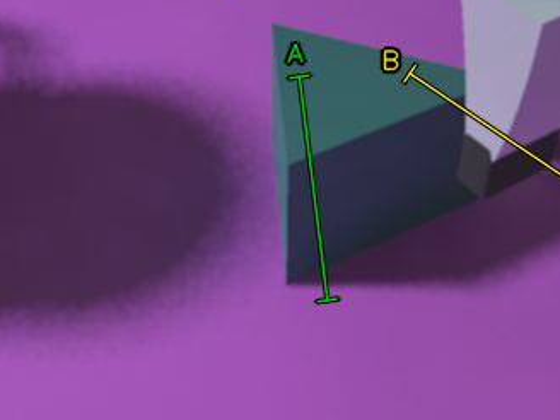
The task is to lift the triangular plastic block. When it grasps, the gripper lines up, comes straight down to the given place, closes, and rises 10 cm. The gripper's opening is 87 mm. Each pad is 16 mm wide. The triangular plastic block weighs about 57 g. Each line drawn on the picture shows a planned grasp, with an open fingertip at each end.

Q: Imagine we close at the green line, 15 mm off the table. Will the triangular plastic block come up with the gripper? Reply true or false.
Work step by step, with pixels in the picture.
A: Open fingertips: (299, 76) and (327, 300)
Way in: clear.
The fingers overlap it by 25 mm from their tips.
Width at the pads: 57 mm
Once gripped, the pads press on it about 5° from head-on.
Weight: about 57 g
Center of mass: (349, 148), 11 mm horizontally from the middle of where it's gripped
The pads can hold that.
Answer: true
